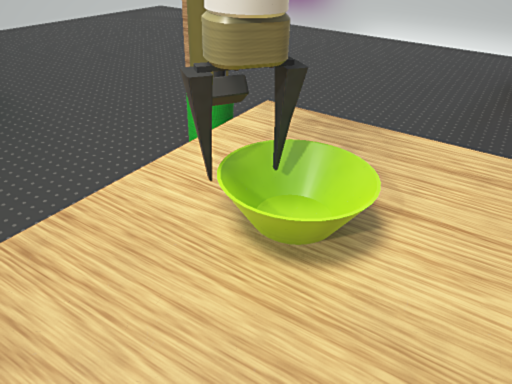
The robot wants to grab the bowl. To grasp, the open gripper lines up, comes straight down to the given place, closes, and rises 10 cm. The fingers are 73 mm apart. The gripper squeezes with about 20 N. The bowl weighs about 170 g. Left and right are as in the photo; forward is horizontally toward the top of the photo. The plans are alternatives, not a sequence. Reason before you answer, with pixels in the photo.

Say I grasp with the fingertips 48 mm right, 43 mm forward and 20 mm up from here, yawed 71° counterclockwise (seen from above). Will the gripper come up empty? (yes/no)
Open fingertips: (282, 129) and (290, 156)
Their height above the table: 59 mm
Way in: clear.
Between the pads: nothing. They close 3 mm short of it.
Answer: yes

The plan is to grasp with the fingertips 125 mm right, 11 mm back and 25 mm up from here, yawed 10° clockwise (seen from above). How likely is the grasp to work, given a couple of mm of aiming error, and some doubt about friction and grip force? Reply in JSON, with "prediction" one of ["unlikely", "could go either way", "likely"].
Open fingertips: (329, 165) and (394, 160)
Their height above the table: 64 mm
Way in: clear.
Between the pads: nothing. They close 7 mm short of it.
Answer: {"prediction": "unlikely"}

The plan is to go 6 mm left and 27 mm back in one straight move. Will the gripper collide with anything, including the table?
Path of the gripper's tip: (243, 174) to (237, 186)
Height above the table: 39 mm to 39 mm
Nothing is in the way.
Answer: No
